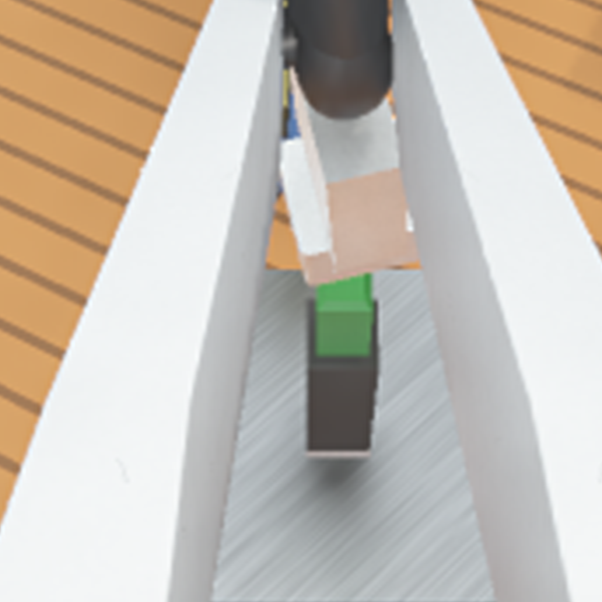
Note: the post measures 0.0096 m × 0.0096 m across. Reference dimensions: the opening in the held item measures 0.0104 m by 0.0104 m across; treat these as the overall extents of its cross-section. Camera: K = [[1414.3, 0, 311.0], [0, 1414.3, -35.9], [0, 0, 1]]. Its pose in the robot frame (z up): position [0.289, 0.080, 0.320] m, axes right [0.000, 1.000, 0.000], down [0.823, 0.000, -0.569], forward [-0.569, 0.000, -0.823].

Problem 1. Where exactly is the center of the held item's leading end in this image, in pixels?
[353, 218]
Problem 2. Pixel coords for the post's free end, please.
[345, 282]
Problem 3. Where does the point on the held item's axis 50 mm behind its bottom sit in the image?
[339, 51]
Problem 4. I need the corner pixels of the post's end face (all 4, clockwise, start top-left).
[325, 264], [364, 264], [365, 301], [325, 301]
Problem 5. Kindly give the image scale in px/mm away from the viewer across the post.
5.4
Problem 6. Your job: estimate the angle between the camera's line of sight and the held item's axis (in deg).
26 degrees
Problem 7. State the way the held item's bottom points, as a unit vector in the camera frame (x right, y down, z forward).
[0.06, 0.58, 0.81]
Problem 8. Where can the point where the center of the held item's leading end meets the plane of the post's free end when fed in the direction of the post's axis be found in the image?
[349, 279]
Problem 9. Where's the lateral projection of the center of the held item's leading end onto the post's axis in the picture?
[348, 221]
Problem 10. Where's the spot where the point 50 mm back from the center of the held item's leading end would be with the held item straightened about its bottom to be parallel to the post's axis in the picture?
[362, 57]
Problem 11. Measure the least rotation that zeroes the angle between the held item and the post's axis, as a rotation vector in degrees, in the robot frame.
[-3, 1, 0]
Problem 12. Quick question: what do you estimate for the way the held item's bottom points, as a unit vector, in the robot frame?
[0.02, 0.06, -1.00]
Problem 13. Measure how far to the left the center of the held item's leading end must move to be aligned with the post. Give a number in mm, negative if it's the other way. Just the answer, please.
1
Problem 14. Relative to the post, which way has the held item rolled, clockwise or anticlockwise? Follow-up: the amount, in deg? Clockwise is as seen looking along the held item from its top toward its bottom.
Anticlockwise, 13 degrees
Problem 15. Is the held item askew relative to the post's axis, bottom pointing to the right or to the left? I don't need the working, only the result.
Right
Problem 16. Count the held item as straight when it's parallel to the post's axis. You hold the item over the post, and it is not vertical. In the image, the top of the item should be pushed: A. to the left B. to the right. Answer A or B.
B
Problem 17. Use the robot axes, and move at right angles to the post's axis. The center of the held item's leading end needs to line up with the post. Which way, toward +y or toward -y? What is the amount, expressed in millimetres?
-y, 1 mm
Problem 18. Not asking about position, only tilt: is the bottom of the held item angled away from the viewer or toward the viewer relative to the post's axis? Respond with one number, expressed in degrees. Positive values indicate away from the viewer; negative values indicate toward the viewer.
-1
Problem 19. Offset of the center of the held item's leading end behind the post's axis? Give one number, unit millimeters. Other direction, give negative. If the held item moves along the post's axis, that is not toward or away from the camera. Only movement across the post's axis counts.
1
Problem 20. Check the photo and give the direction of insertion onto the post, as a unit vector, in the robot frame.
[0.00, 0.00, -1.00]
